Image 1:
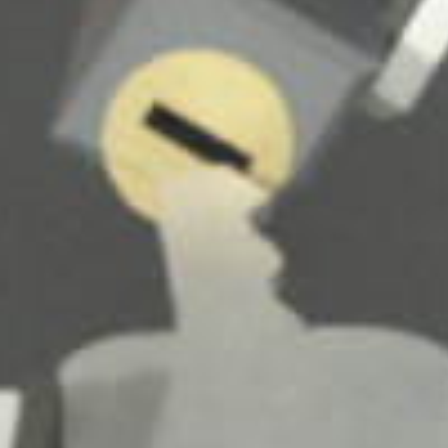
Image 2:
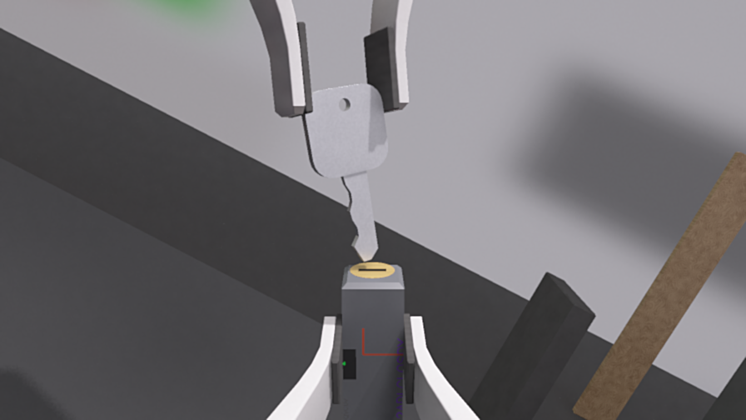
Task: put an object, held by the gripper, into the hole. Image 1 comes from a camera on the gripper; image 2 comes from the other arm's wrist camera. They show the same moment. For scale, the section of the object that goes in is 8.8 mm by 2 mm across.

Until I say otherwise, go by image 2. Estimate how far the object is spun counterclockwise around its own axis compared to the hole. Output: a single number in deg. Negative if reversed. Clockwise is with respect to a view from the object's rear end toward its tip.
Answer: 30
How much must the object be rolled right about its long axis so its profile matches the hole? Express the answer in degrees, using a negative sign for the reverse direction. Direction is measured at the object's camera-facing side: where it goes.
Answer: -30
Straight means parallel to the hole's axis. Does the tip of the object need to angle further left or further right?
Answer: Further left
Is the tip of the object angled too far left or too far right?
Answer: Too far right
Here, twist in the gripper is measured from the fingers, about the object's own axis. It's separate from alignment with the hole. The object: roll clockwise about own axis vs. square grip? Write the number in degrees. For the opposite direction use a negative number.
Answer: 0
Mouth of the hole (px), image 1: (197, 140)
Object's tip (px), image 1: (210, 178)
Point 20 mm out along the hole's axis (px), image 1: (187, 230)
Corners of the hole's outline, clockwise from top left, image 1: (155, 98), (256, 157), (240, 183), (138, 124)
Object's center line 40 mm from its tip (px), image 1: (267, 423)
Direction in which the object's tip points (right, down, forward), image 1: [-0.11, -0.28, 0.95]
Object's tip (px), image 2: (366, 259)
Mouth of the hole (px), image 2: (372, 270)
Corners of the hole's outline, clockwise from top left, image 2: (358, 268), (386, 268), (386, 271), (358, 271)
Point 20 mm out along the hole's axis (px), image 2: (372, 211)
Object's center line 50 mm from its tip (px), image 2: (342, 107)
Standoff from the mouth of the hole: 3.2 mm
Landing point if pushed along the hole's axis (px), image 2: (366, 268)
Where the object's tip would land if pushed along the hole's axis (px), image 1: (211, 165)
